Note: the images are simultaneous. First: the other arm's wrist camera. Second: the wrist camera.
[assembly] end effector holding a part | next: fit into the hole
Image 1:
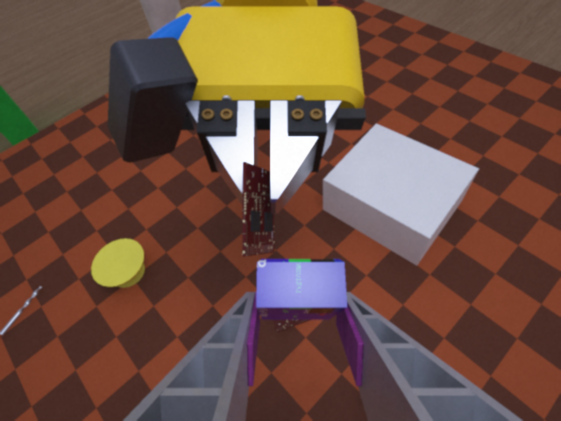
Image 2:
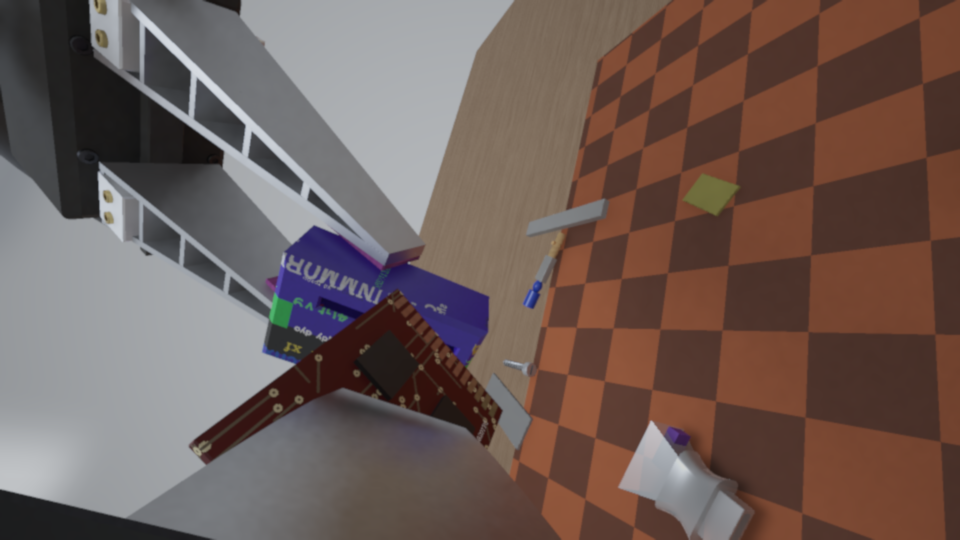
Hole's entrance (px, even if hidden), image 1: x=280, y=273
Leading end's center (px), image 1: x=259, y=254
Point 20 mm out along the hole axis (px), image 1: x=280, y=226
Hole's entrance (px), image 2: x=389, y=329
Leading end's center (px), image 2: x=448, y=351
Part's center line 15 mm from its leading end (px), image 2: x=410, y=402
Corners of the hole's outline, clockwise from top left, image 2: x=320, y=298, x=457, y=349, x=452, y=357, x=318, y=307
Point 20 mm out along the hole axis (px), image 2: x=361, y=399
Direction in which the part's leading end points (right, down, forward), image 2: [0.32, -0.35, 0.88]
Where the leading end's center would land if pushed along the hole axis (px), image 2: x=454, y=317
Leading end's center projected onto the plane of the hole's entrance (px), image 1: x=259, y=279

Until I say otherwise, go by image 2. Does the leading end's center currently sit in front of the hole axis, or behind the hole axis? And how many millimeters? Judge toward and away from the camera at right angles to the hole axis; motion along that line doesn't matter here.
In front, 7.5 mm

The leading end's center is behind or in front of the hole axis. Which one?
In front

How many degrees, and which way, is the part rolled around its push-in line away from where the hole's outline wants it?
21° clockwise.

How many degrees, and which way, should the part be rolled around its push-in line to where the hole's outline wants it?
21° counterclockwise.

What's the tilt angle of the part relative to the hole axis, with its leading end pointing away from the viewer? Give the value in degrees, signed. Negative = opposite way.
+3

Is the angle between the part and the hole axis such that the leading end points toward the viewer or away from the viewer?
Away

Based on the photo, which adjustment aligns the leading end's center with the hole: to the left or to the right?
Left

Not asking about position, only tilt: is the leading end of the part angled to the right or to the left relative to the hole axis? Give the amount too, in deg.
Right, 18°

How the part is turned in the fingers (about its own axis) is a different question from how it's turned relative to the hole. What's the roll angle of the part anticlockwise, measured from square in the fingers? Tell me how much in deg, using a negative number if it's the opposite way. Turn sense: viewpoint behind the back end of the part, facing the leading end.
-21

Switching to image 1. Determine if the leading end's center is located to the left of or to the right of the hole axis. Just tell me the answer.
Left

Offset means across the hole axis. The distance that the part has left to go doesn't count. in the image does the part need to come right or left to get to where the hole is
right
